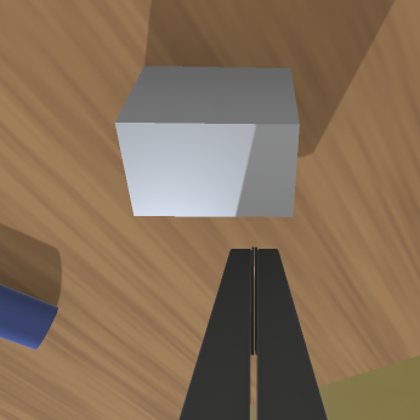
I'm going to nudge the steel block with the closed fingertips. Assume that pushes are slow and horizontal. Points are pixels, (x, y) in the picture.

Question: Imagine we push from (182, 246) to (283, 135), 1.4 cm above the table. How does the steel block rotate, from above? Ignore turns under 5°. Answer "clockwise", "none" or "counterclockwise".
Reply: counterclockwise
